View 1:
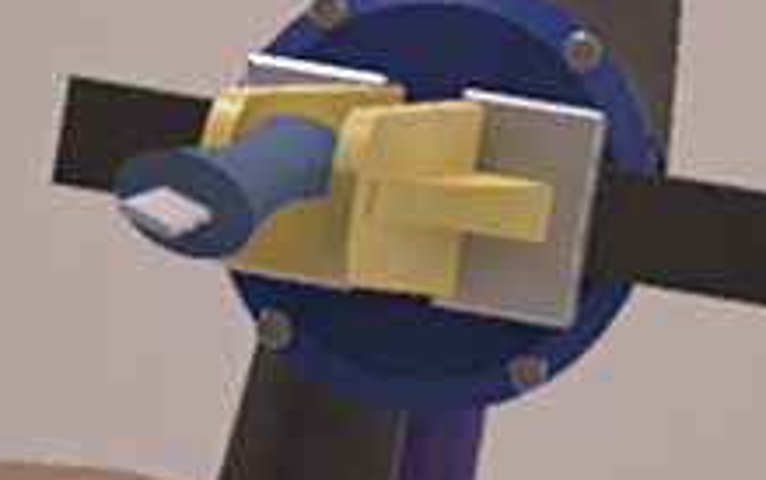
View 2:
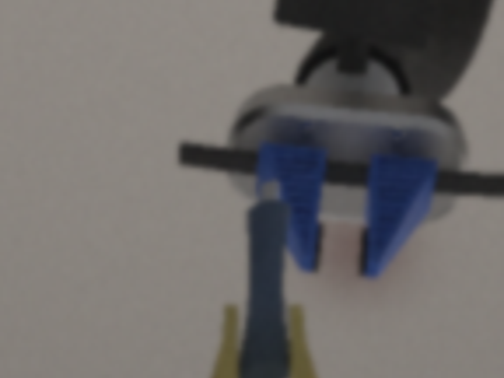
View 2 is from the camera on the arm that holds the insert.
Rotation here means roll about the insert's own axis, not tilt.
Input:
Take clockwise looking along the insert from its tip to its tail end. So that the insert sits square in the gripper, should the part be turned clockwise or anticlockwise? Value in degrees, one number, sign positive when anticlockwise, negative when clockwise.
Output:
17.8
